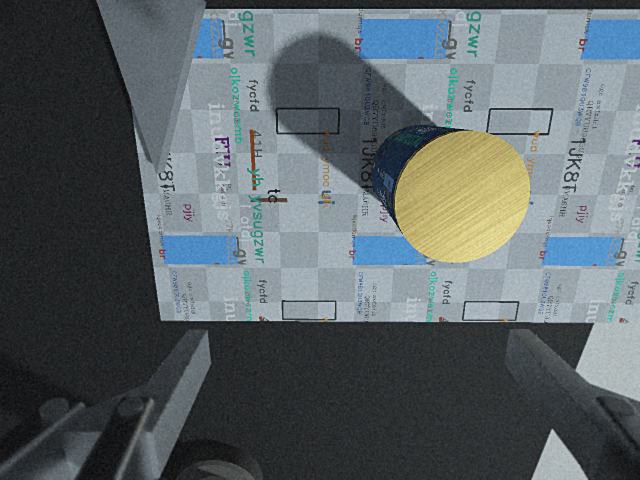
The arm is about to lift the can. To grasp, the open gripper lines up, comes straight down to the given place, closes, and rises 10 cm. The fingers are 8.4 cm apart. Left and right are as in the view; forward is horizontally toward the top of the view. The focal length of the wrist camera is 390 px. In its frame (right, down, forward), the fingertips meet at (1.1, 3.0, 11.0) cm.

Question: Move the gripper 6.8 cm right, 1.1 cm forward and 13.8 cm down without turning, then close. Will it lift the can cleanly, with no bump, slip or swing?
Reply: Yes.
